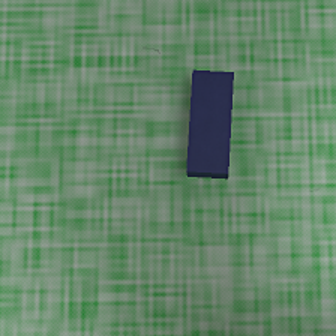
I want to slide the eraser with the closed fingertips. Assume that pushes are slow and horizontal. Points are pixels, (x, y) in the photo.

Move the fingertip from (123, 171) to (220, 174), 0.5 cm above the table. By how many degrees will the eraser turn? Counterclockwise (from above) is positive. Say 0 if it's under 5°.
40
